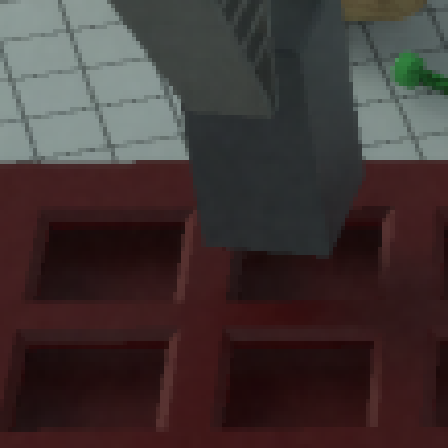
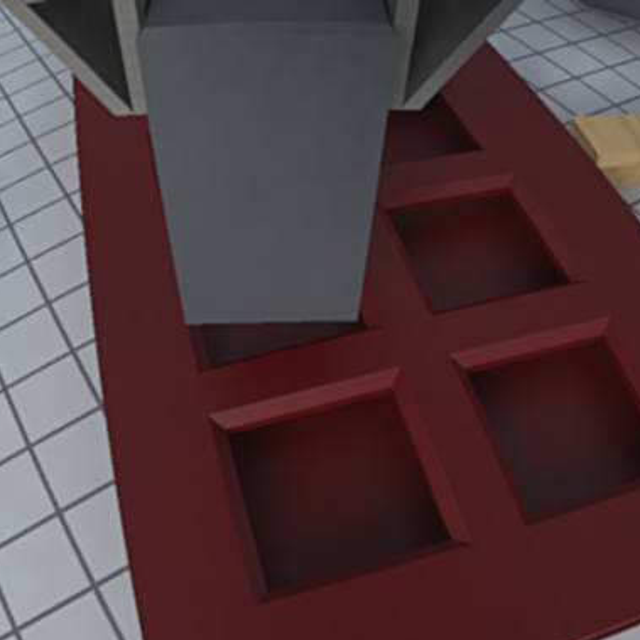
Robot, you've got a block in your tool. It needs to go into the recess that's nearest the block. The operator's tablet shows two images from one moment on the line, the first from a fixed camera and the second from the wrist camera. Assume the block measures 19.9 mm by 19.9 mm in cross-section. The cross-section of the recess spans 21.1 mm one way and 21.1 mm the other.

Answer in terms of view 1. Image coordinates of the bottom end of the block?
[285, 213]
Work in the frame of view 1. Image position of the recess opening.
[311, 253]
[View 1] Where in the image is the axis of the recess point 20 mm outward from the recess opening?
[305, 147]
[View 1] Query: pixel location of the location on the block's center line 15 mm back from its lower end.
[274, 137]
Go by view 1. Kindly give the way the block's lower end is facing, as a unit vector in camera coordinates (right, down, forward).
[0.04, 0.80, 0.59]
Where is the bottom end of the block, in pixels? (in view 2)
[270, 261]
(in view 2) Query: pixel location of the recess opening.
[269, 280]
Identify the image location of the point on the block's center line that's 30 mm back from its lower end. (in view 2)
[267, 58]
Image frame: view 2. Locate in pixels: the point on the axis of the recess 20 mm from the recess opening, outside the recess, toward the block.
[254, 167]
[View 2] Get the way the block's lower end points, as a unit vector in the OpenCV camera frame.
[-0.02, 0.44, 0.90]
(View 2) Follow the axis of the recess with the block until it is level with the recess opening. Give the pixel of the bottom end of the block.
[275, 299]
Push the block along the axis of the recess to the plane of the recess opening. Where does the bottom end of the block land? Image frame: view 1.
[288, 253]
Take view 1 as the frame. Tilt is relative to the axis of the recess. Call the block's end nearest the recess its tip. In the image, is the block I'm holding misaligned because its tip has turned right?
Yes
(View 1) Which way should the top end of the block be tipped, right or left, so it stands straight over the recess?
It should be tipped right.
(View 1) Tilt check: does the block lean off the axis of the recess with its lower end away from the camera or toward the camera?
Away
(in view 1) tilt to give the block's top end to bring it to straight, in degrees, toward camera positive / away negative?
-3°
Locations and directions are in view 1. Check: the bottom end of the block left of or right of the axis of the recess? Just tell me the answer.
Left
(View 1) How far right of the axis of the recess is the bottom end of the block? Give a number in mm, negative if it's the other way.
-3.5
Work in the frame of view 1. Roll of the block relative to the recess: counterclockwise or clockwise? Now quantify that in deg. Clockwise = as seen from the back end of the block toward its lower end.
Clockwise, 13 degrees
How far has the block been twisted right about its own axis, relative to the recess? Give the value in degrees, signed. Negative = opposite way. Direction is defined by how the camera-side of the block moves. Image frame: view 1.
-13
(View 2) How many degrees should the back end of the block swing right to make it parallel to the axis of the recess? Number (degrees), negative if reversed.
-4
